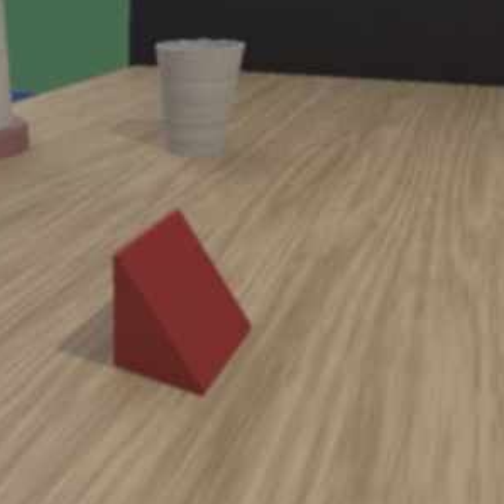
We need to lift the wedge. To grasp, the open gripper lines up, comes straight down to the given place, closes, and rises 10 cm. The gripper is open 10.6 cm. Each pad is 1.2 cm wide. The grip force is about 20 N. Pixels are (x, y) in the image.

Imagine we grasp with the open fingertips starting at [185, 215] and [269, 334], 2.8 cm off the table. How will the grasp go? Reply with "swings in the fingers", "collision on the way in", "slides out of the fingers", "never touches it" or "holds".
slides out of the fingers
